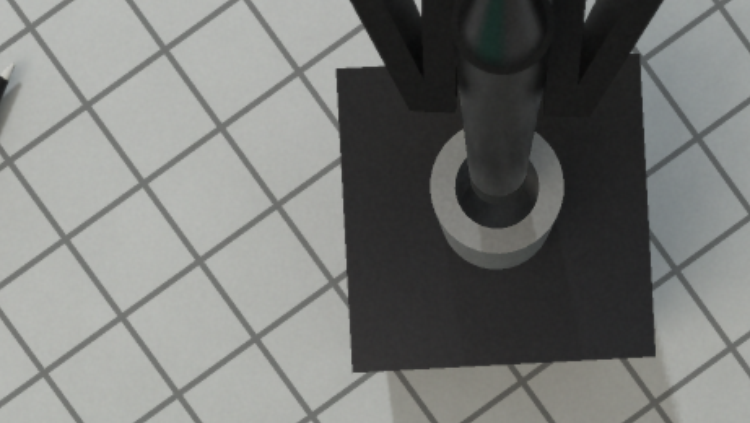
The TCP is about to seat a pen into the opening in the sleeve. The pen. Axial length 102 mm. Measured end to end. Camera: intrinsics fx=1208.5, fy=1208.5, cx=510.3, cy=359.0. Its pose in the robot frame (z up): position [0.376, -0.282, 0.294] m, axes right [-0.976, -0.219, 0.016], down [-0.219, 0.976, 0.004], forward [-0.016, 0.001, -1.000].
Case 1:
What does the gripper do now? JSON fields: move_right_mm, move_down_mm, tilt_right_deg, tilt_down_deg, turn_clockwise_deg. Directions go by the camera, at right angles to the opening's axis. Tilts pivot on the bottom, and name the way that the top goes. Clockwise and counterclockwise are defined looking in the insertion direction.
{"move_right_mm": 0.0, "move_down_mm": 0.8, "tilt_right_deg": 0, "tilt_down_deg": 0, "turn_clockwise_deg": 0}
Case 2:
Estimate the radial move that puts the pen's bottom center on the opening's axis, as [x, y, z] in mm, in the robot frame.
[-0.1, 0.8, 0.0]
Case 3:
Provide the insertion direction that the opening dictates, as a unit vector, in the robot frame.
[0.00, 0.00, -1.00]
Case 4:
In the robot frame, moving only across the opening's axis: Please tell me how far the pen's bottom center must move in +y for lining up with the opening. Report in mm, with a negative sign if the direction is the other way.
0.8
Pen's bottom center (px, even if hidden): [497, 177]
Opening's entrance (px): [497, 186]
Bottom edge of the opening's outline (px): [497, 228]
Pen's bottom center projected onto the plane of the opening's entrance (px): [497, 181]
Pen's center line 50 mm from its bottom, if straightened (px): [499, 111]
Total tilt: 0 degrees
